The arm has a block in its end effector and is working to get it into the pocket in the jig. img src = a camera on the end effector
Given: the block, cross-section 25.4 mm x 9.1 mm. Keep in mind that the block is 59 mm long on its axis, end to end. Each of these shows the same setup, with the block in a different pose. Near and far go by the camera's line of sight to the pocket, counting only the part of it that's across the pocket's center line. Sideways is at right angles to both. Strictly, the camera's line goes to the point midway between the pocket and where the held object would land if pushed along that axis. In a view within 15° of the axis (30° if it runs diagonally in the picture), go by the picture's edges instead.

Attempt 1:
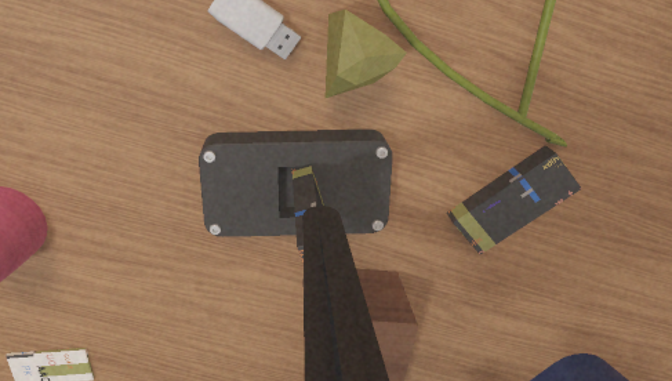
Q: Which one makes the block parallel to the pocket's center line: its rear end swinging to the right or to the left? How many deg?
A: 0°
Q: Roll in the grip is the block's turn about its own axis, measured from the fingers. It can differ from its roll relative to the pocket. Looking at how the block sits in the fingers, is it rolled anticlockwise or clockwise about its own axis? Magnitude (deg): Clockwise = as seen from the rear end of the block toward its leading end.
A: Anticlockwise, 17°
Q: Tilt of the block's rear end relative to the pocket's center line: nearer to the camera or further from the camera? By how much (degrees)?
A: Nearer, 1°
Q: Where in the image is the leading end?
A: (309, 189)
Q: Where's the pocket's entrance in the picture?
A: (290, 192)
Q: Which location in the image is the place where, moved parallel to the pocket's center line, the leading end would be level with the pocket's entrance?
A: (309, 189)
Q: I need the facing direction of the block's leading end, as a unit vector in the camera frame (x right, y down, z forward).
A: [-0.01, -0.30, 0.95]

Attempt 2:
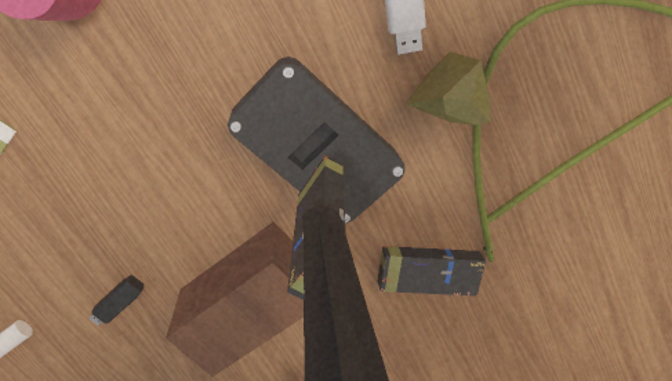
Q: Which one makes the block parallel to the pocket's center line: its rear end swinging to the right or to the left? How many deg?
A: Right, 7°
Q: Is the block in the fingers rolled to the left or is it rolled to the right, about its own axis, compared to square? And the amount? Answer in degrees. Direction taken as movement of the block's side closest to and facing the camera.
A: Right, 29°
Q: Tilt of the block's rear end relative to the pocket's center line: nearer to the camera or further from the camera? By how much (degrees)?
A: Further, 4°
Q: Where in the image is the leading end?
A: (320, 178)
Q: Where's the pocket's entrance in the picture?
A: (313, 146)
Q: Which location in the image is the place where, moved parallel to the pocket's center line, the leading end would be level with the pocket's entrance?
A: (316, 155)
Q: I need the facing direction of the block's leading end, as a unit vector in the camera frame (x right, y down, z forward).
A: [0.10, -0.41, 0.91]

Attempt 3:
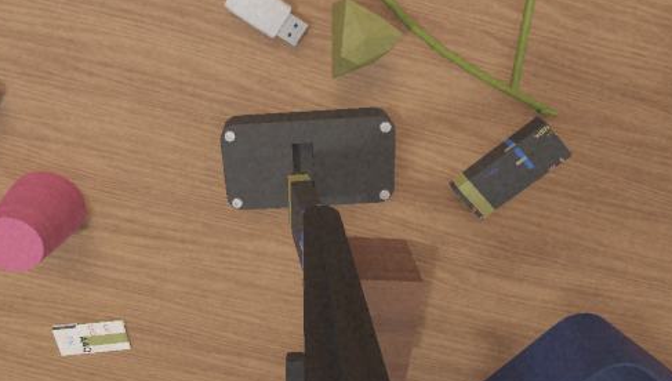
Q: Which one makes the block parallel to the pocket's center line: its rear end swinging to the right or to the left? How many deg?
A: Left, 8°
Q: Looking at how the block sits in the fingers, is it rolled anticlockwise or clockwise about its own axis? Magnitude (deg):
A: 0°
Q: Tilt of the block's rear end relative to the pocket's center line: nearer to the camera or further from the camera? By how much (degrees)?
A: Nearer, 5°
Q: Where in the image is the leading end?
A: (297, 197)
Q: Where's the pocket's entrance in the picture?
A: (303, 167)
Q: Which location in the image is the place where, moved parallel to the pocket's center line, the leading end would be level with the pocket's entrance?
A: (295, 173)
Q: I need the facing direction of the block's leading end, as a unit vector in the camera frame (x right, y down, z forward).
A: [-0.13, -0.22, 0.97]

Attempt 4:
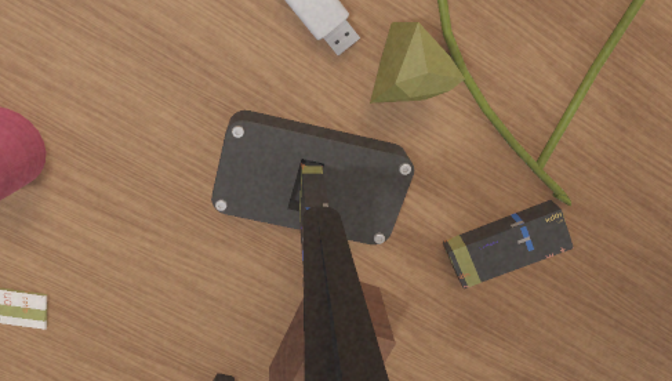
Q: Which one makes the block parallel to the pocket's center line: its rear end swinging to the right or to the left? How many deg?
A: 0°
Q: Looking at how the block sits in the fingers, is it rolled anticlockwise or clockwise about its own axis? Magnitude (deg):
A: Clockwise, 3°
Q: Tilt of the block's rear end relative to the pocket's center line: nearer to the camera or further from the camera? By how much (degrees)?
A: 0°
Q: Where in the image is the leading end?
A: (309, 187)
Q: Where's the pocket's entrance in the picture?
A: (305, 186)
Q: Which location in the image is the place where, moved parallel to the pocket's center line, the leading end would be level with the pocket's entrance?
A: (309, 187)
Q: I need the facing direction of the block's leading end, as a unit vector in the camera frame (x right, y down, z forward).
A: [0.00, -0.32, 0.95]

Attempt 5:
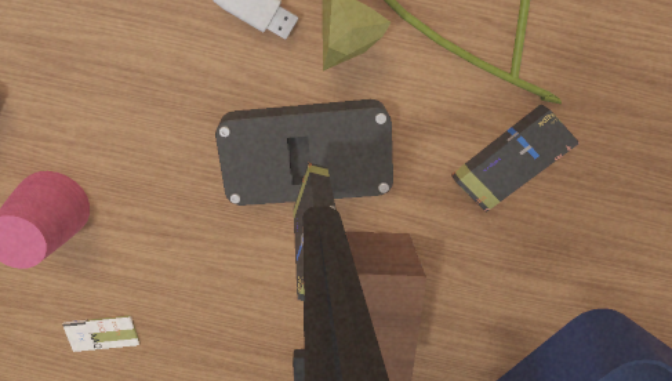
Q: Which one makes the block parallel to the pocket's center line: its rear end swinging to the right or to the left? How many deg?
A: Left, 2°
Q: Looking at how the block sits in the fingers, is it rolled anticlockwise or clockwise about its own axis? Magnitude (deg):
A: Clockwise, 17°
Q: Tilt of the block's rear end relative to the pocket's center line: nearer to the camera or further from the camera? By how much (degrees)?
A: 0°
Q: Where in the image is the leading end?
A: (309, 187)
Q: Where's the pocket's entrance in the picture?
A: (299, 161)
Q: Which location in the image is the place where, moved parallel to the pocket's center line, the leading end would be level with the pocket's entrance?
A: (309, 165)
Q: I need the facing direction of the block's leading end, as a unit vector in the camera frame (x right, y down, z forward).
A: [0.00, -0.32, 0.95]

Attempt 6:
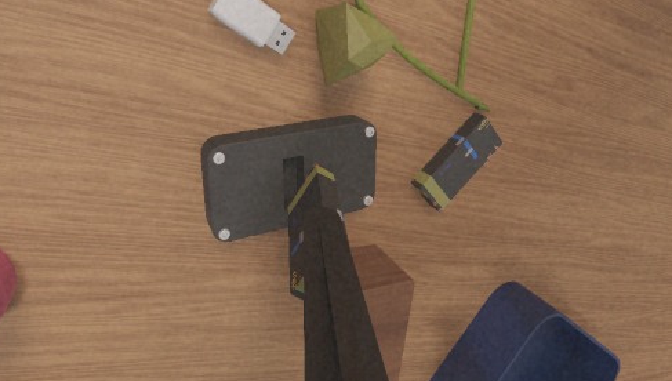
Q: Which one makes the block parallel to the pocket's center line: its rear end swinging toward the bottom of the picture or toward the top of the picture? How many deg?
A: Up, 19°
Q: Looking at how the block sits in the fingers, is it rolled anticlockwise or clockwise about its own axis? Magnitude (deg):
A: Clockwise, 31°
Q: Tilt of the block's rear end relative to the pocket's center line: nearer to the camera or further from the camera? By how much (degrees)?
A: Nearer, 12°
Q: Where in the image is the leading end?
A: (309, 187)
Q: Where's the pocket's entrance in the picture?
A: (293, 182)
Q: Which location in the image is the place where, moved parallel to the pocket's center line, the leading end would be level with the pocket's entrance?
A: (299, 178)
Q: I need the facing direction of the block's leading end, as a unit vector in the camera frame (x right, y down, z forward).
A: [0.00, -0.32, 0.95]

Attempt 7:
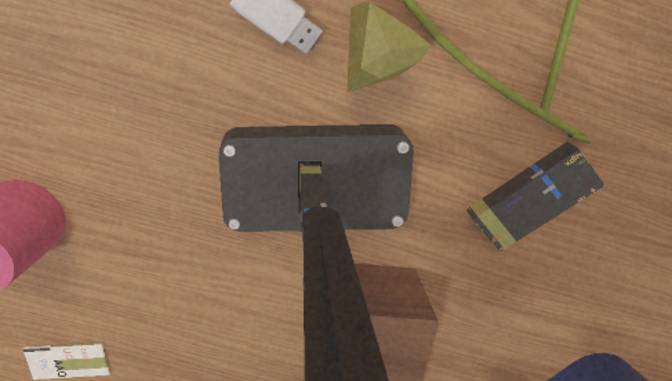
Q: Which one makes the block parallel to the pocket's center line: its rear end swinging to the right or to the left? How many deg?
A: 0°
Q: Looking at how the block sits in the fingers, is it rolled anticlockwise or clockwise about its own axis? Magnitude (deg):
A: 0°
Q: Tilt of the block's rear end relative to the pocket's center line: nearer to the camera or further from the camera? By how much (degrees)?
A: 0°
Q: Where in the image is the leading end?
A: (309, 187)
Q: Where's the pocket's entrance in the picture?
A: (309, 187)
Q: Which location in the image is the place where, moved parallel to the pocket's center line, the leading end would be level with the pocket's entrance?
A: (309, 187)
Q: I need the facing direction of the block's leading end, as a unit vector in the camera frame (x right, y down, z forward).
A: [0.00, -0.32, 0.95]

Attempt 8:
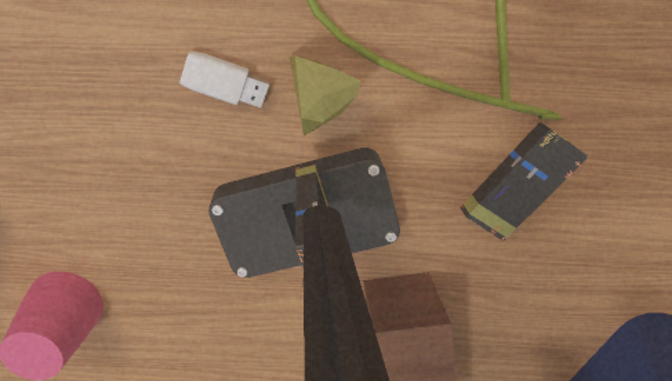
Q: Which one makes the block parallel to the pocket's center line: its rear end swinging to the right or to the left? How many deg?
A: Right, 1°
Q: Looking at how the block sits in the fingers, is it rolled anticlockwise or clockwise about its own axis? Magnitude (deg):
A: Anticlockwise, 16°
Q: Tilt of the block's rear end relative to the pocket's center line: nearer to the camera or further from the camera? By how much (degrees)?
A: 0°
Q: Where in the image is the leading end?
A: (313, 187)
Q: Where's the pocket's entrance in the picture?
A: (299, 225)
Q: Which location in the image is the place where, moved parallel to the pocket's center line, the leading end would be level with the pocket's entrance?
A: (312, 181)
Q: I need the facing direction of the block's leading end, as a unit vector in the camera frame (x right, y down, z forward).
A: [0.03, -0.32, 0.95]
